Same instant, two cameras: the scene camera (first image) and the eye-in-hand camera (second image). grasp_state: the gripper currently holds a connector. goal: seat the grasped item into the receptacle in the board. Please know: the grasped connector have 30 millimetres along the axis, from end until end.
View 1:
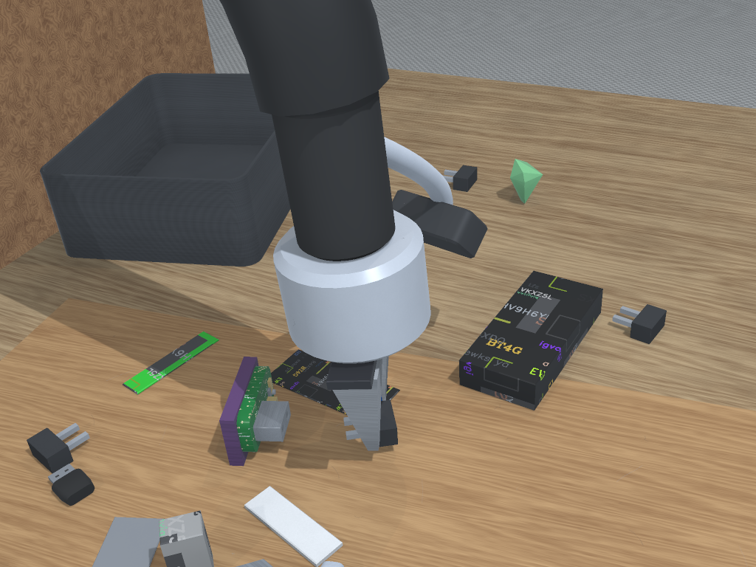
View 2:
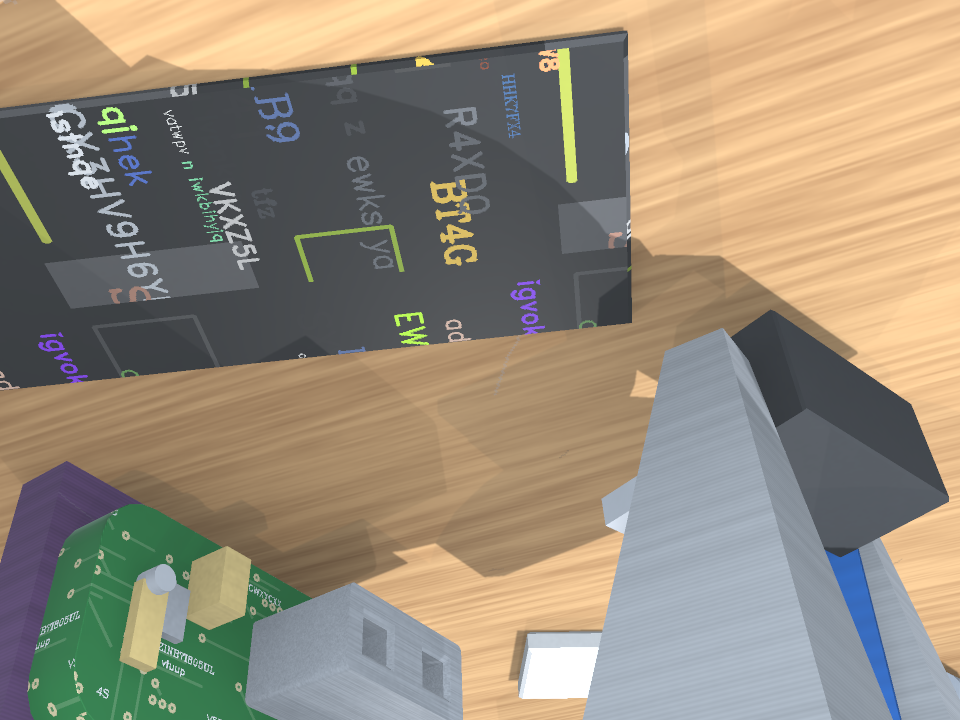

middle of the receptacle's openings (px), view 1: [285, 421]
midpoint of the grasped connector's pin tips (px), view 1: [345, 428]
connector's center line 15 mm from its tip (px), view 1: [370, 425]
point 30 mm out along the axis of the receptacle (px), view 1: [335, 422]
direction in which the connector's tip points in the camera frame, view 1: [-0.99, 0.12, -0.09]
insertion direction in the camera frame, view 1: [-0.99, -0.01, 0.13]
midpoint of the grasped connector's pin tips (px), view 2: [650, 533]
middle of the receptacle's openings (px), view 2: [408, 656]
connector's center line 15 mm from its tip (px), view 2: [751, 473]
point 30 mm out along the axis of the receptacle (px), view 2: [614, 582]
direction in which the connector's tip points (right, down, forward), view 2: [-0.65, 0.53, 0.55]
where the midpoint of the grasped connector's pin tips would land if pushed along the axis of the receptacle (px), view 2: [409, 624]
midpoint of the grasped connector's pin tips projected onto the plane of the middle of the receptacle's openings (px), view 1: [286, 426]

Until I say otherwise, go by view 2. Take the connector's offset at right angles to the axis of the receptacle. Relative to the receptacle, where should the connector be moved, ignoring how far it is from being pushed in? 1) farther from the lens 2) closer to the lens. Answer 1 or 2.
2

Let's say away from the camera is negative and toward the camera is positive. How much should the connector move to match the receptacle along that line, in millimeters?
+2.5 mm

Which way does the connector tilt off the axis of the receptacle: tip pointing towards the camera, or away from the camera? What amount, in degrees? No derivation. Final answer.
12° away

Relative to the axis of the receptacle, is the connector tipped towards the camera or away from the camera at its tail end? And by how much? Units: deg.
12° towards

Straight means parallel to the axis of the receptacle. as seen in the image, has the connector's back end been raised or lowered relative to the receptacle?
it's been raised.

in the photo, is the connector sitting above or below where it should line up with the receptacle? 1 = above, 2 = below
1

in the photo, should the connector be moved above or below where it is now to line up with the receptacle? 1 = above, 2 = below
2

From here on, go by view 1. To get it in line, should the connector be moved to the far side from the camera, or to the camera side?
To the camera side, 3.1 mm.

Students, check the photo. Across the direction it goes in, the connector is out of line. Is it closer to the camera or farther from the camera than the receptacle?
Farther
